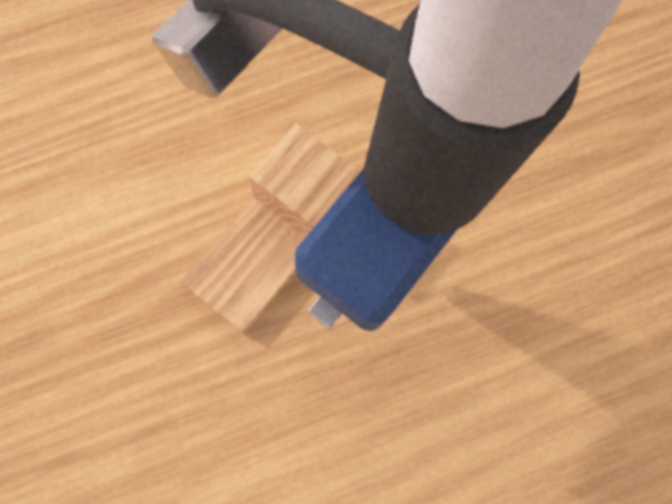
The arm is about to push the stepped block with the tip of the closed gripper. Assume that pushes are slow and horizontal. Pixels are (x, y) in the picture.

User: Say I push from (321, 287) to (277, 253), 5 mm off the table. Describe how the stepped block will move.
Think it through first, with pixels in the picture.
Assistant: In the picture, it goes mostly left.
The center of mass is at (288, 211). Projected to the push's height, it's at (289, 218).
The push's line passes below the center of mass.
Pushing left, below the center of mass, turns it clockwise.
Answer: It slides, and turns clockwise by about 25° (seen from above).
